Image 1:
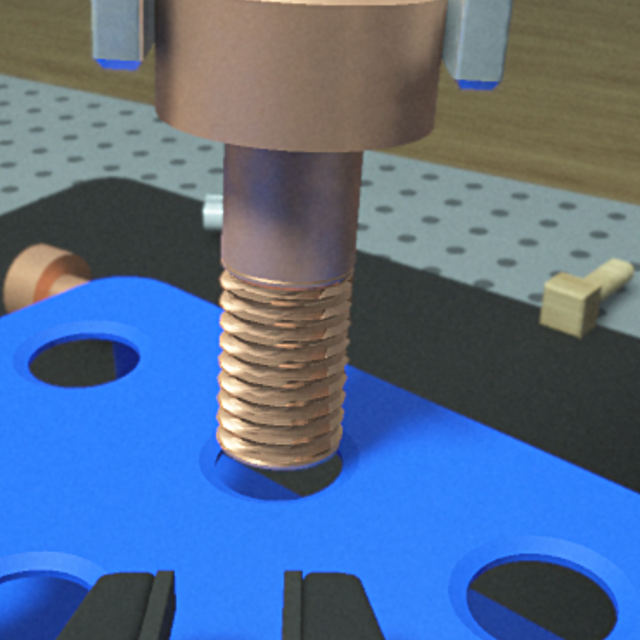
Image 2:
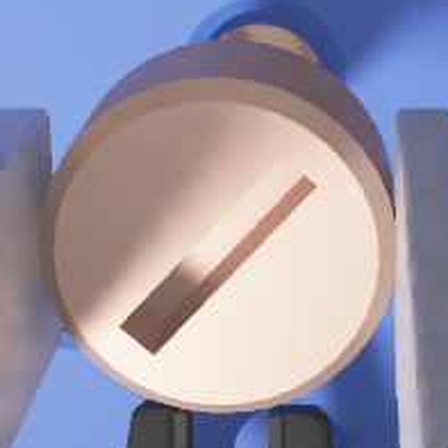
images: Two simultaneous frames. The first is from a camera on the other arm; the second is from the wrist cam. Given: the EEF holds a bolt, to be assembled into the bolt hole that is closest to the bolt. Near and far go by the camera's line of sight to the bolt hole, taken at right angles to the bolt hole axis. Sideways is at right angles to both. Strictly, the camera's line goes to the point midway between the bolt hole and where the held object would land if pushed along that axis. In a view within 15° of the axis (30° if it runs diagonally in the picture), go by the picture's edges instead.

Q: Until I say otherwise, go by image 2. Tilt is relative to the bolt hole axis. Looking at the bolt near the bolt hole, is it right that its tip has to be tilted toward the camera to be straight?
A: Yes
